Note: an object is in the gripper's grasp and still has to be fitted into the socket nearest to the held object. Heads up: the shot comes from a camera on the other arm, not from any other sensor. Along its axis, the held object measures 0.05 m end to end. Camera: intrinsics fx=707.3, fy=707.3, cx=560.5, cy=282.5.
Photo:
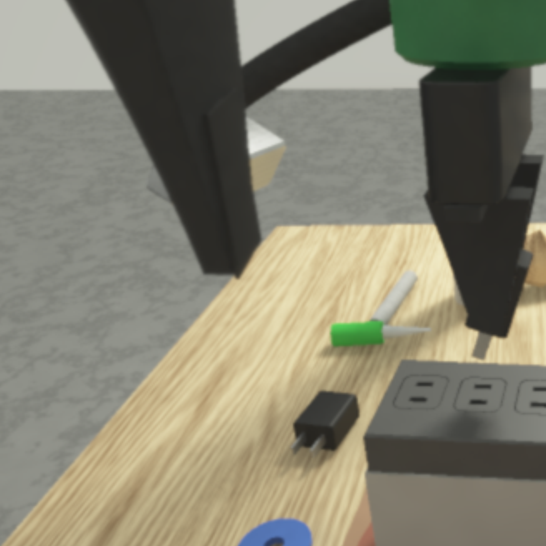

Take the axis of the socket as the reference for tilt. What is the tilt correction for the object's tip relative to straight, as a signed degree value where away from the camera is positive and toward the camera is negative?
+6°

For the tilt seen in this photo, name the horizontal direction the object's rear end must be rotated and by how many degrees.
Left, 18°

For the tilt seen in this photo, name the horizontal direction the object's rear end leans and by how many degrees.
Right, 18°

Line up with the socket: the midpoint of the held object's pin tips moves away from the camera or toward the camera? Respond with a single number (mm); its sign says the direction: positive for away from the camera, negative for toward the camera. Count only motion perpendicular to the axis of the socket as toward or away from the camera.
-1
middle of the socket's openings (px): (480, 394)
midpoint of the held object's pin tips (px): (479, 353)
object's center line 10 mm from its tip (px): (485, 334)
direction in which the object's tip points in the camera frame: [-0.30, 0.91, 0.30]
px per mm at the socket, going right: 2.1
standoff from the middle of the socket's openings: 23 mm
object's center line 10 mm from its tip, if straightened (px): (478, 334)
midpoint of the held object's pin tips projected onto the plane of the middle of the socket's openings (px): (482, 393)
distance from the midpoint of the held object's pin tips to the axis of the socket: 1 mm
